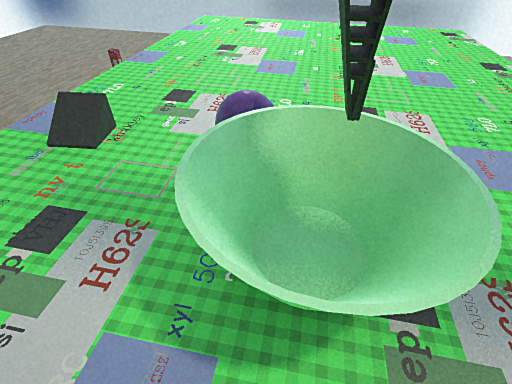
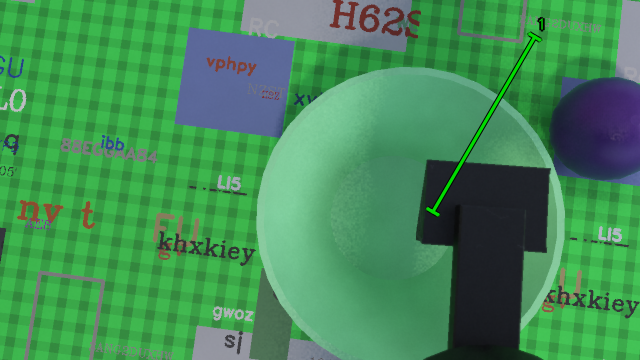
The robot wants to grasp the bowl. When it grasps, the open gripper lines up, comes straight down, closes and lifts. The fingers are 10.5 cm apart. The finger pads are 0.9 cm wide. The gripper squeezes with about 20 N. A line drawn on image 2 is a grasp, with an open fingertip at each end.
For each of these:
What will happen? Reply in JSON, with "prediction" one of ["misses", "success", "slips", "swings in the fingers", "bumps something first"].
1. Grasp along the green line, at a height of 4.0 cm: {"prediction": "swings in the fingers"}
